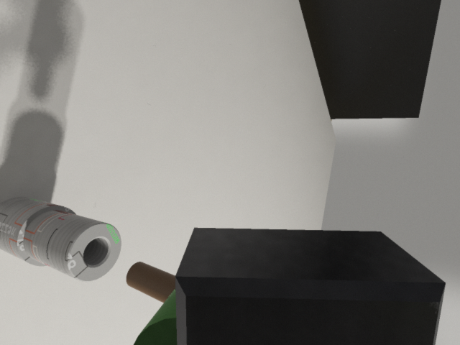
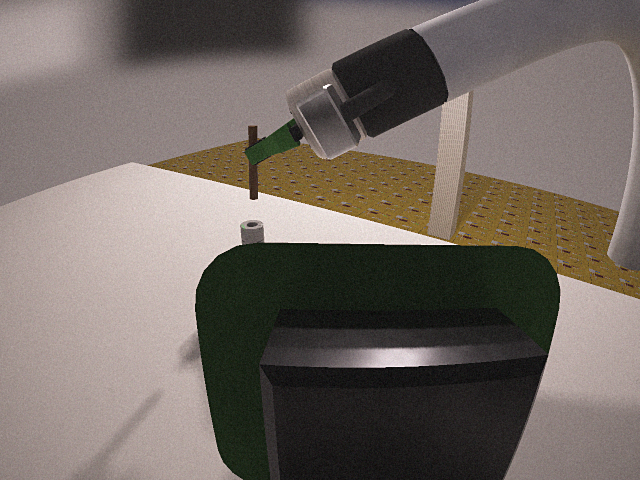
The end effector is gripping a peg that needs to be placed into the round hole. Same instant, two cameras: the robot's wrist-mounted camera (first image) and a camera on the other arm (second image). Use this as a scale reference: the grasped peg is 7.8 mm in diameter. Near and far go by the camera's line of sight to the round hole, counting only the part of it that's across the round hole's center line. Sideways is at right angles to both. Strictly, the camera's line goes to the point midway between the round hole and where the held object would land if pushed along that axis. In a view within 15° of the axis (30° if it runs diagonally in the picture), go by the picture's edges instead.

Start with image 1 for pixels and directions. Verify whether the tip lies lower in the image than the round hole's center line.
yes
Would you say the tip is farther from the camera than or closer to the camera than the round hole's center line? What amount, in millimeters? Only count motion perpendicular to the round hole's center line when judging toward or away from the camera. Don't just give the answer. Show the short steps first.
Image 1: tip at (136, 274), round hole at (97, 251)
Image 2: tip at (253, 198), round hole at (251, 224)
Let g be the gap along the axis, d the offset away from image 1's camera, and s the offset downward in image 1
s ≈ 2.2 mm
In image 1 it looks 13.6 mm out along the axis: 0.63 g + 0.78 d - 0.01 s = 13.6
In image 2 it looks 22.8 mm out along the axis: 0.92 g + 0.32 d + 0.23 s = 22.8
Solving: g = 25.3 mm, d = -2.9 mm
Answer: closer, 2.9 mm
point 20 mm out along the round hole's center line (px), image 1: (134, 265)
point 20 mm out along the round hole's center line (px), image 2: (250, 203)
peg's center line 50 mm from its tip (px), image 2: (252, 142)
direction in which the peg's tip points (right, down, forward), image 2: [-0.04, 0.91, 0.41]
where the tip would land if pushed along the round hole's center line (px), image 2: (255, 224)
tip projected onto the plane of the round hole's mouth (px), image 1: (88, 255)
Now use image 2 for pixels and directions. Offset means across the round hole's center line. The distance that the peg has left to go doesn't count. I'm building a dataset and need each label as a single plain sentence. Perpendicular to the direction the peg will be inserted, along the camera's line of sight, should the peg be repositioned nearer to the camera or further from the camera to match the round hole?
It should be repositioned further from the camera.
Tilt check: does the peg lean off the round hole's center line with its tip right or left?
left
